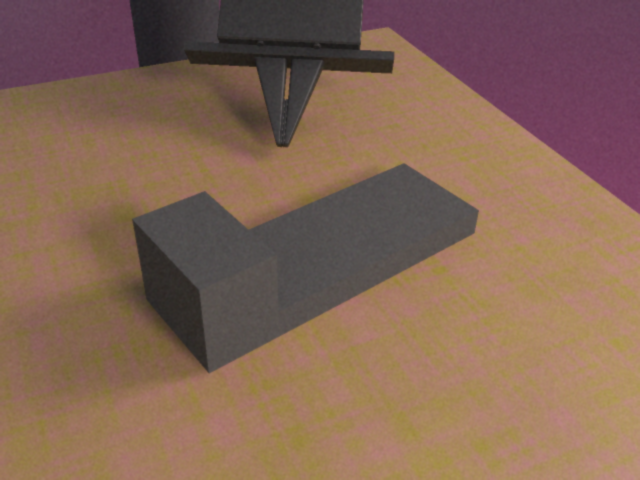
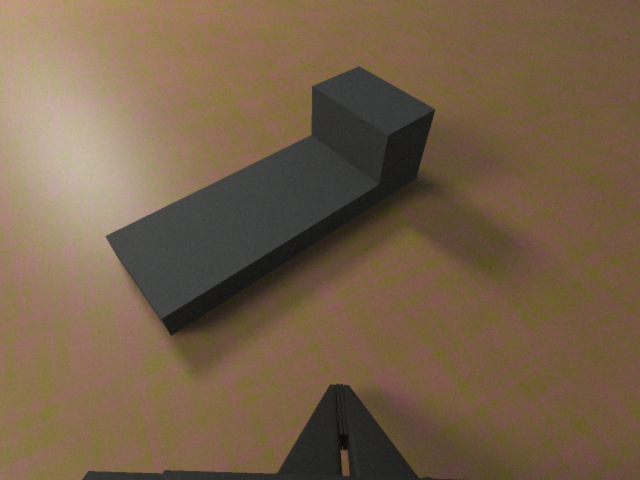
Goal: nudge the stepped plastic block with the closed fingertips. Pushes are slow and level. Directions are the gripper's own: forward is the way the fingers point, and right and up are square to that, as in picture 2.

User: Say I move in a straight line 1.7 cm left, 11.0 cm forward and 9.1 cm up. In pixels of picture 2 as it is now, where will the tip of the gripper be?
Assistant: [309, 152]

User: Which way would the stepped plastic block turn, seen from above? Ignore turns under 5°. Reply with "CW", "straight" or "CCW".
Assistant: straight
